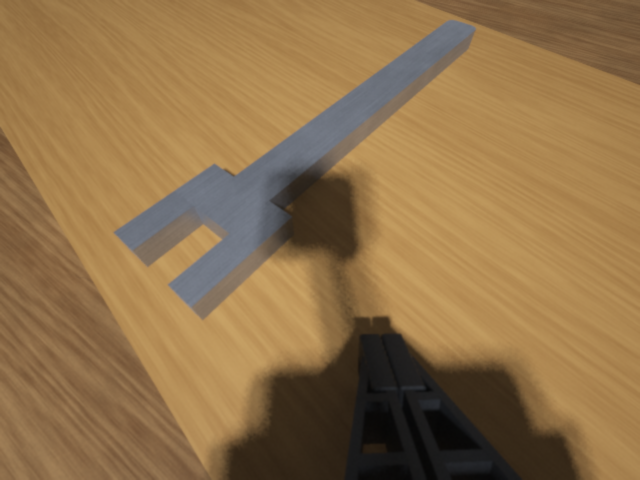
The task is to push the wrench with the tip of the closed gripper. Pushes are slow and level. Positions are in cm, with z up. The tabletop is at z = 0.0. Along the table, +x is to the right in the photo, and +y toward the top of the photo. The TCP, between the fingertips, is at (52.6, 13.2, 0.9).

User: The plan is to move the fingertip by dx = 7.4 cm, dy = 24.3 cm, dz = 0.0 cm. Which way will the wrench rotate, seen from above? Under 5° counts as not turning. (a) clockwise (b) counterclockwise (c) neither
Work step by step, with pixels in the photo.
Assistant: The push goes from (379, 352) to (440, 34).
In the photo, it goes mostly up.
The center of mass is at (345, 125).
The push's line passes right of the center of mass.
Pushing up, right of the center of mass, turns it counterclockwise.
Answer: b
